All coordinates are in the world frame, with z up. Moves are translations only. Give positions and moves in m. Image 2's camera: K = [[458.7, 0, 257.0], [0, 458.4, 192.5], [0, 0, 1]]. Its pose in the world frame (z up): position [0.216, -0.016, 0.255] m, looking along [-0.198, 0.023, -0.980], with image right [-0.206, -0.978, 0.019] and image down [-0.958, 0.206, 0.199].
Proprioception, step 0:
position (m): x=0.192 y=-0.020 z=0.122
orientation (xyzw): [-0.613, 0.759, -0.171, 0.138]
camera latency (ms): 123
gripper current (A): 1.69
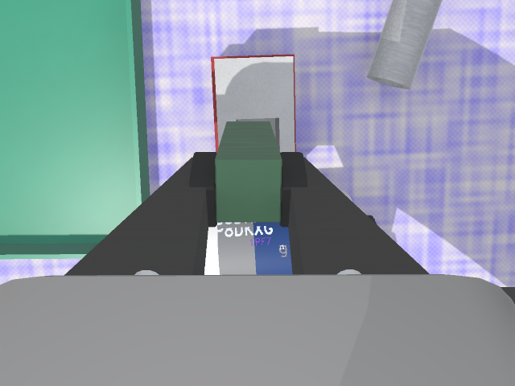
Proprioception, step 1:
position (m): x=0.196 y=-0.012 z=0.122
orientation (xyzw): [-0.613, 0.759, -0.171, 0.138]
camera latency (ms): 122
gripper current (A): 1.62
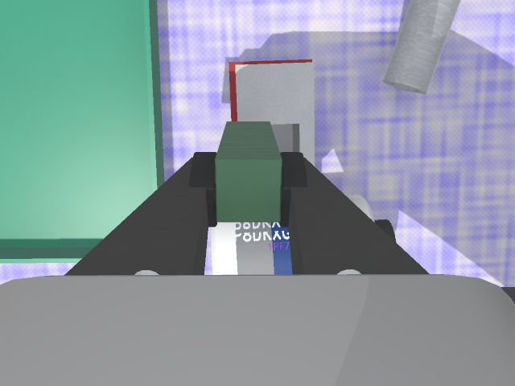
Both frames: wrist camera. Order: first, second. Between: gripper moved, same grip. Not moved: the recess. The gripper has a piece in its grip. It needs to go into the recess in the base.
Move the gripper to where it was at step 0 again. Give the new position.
x=0.192 y=-0.020 z=0.122
